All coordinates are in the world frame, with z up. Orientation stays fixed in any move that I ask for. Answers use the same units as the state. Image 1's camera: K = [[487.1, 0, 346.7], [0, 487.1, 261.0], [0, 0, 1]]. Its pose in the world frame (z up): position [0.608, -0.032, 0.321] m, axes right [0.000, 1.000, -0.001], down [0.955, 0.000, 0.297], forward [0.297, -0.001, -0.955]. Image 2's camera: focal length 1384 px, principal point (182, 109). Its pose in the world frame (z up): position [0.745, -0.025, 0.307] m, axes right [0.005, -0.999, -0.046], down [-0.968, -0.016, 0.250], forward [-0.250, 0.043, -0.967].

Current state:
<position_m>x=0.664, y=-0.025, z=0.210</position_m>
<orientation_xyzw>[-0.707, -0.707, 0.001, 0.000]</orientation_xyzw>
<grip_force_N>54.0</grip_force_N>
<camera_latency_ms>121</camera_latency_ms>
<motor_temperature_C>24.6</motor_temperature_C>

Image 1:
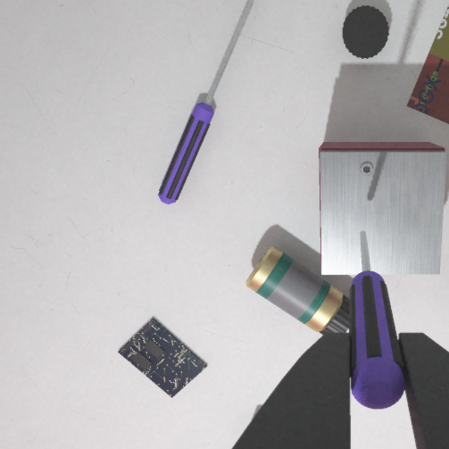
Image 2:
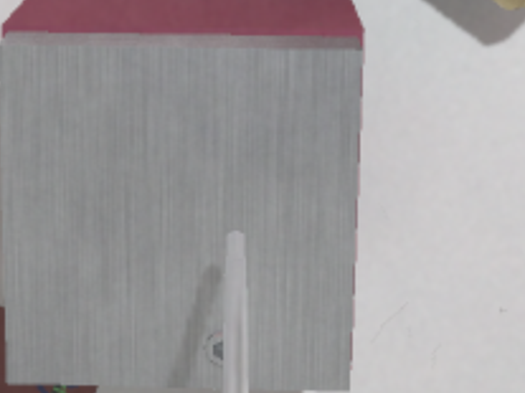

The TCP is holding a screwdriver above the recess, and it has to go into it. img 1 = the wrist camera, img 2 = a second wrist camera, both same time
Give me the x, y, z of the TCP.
x=0.664, y=-0.025, z=0.210
